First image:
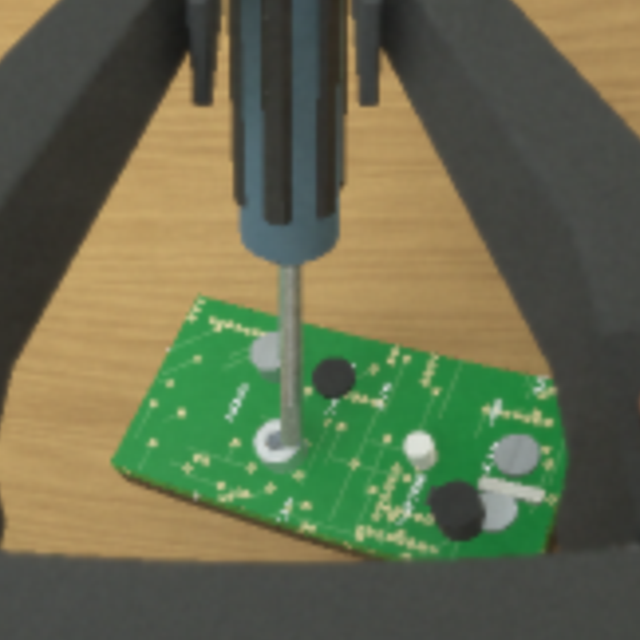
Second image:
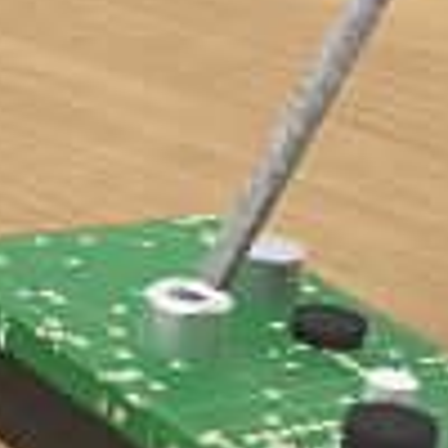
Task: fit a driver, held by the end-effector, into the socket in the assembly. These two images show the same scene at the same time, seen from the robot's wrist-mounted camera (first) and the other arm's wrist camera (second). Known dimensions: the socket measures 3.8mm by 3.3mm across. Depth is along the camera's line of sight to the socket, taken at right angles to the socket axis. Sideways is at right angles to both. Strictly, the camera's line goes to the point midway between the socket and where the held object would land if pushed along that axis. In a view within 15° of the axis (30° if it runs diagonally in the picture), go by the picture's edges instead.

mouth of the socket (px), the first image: [276, 439]
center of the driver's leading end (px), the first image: [291, 442]
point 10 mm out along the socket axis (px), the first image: [259, 412]
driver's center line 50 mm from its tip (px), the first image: [289, 190]
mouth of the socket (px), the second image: [189, 293]
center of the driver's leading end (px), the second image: [210, 284]
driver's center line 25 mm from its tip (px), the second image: [349, 31]
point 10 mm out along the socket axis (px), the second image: [204, 187]
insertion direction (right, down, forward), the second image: [-0.17, 0.90, 0.39]
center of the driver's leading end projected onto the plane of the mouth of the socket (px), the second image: [207, 308]
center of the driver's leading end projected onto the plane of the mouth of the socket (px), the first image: [294, 448]

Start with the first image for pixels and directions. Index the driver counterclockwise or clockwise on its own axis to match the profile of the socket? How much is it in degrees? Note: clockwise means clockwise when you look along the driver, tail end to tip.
Unclear from this view: somewhere between 28° clockwise and 25° counterclockwise. I'd look again from closer, or from another side.

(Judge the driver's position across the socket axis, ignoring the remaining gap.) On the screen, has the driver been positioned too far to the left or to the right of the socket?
It has been positioned too far to the right.

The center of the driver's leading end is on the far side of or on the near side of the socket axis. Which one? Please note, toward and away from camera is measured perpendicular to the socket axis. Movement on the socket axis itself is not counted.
near side

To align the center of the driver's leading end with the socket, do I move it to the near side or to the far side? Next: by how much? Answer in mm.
far side, 3.0 mm

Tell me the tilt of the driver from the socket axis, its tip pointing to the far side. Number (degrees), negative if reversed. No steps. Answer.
-9

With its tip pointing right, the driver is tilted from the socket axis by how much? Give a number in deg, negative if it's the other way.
-20

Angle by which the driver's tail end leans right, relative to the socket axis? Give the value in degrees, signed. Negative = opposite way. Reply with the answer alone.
20

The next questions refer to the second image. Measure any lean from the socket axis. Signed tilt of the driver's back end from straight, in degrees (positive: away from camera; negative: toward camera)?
+9°

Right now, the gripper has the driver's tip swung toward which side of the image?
Left
